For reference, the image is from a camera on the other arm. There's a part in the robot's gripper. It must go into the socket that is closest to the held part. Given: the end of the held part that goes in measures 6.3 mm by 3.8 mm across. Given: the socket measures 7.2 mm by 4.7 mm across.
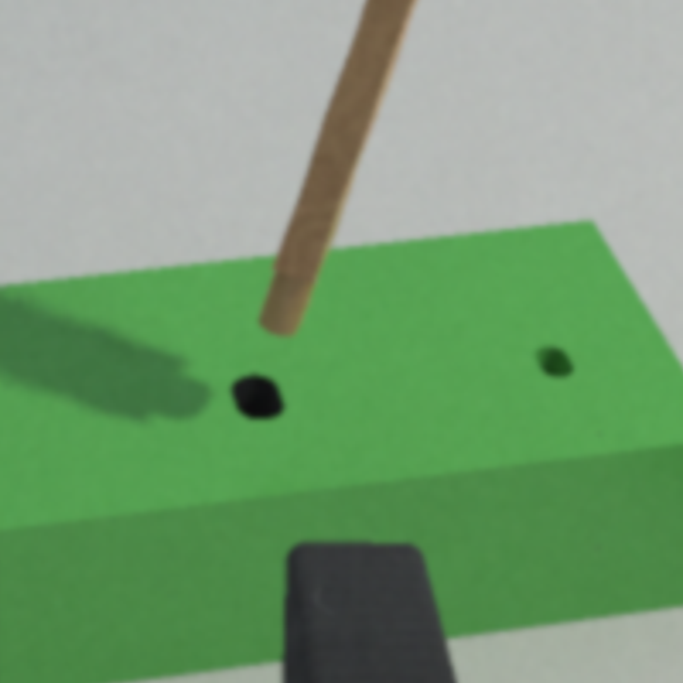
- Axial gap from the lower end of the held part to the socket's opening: 11 mm
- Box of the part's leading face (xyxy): [257, 302, 302, 337]
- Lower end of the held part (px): (280, 320)
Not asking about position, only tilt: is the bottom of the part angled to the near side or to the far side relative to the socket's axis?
Near side
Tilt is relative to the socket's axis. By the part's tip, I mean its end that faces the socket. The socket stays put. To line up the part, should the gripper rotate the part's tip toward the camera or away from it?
Rotate the tip 6° away from the camera.
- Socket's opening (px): (257, 397)
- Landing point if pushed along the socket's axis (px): (278, 414)
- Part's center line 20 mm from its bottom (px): (345, 133)
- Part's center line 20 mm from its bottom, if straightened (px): (283, 135)
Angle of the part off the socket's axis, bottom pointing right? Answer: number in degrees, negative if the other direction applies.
-16
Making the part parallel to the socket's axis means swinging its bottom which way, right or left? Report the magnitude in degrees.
16° right
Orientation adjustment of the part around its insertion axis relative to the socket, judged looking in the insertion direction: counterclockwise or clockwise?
counterclockwise
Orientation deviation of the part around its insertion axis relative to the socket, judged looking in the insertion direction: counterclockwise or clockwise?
clockwise
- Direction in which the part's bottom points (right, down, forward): [-0.27, 0.87, 0.41]
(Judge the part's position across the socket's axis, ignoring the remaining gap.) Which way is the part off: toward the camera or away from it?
Toward the camera, 3 mm.
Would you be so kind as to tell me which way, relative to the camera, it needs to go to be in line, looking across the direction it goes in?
Away from the camera
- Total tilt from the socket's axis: 17°
